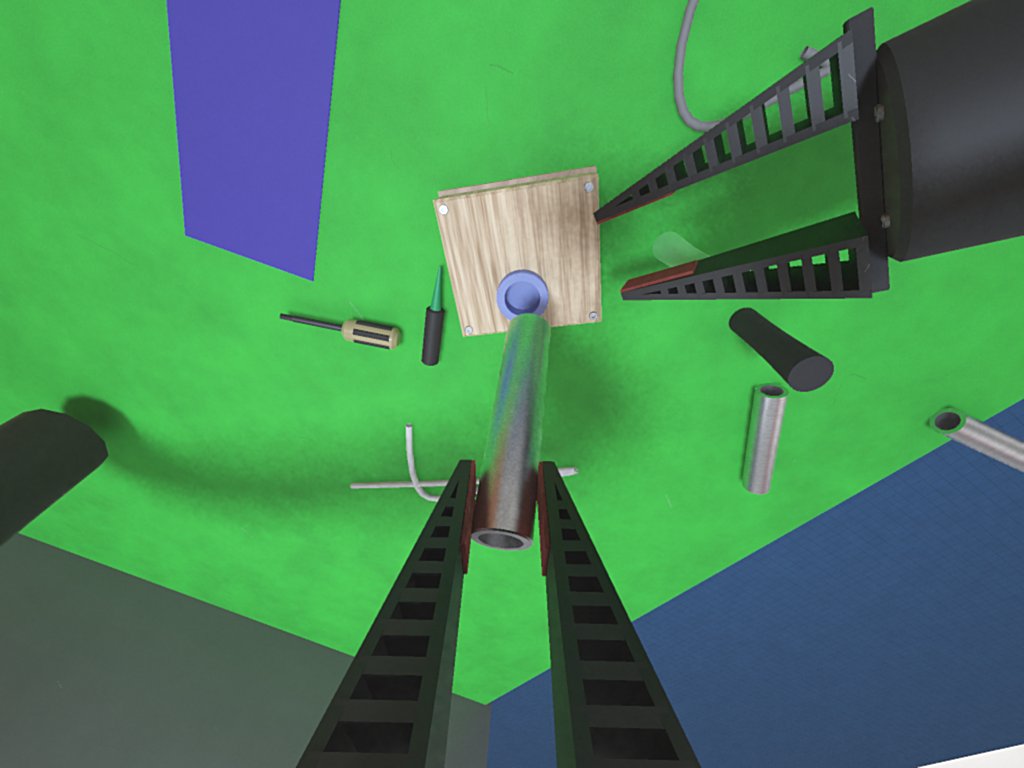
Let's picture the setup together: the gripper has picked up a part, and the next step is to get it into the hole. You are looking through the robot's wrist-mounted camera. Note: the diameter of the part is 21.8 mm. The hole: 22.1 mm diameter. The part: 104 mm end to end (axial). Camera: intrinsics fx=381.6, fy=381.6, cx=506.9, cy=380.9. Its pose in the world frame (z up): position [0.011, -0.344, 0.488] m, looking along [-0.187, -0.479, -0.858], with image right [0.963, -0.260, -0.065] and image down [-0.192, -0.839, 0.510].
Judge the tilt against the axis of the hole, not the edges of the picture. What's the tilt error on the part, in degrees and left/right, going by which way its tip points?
3° right
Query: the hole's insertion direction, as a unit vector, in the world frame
[0.00, 0.00, -1.00]
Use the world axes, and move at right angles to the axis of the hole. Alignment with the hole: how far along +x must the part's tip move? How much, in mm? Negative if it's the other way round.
-4.6
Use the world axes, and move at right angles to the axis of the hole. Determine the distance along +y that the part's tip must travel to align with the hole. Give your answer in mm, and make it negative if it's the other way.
2.0
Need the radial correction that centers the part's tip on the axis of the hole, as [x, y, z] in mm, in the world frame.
[-4.6, 2.0, 0.0]
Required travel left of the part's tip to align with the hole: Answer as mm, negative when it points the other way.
5.0
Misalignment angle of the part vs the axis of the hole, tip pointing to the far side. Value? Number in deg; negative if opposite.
-20
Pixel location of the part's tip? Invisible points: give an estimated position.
[529, 330]
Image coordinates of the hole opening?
[522, 299]
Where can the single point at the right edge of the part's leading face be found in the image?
[550, 332]
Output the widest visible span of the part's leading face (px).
43 px
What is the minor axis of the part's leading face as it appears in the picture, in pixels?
31 px
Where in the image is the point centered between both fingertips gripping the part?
[506, 474]
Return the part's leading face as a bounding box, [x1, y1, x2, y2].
[507, 313, 550, 345]
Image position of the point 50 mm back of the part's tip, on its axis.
[518, 410]
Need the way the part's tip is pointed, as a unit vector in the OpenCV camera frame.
[0.13, -0.77, 0.62]
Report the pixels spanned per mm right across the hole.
1.6
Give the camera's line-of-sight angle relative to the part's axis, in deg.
43 degrees
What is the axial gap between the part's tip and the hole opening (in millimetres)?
46.0 mm
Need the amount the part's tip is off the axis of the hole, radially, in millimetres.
5.0 mm
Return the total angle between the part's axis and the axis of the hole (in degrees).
21 degrees
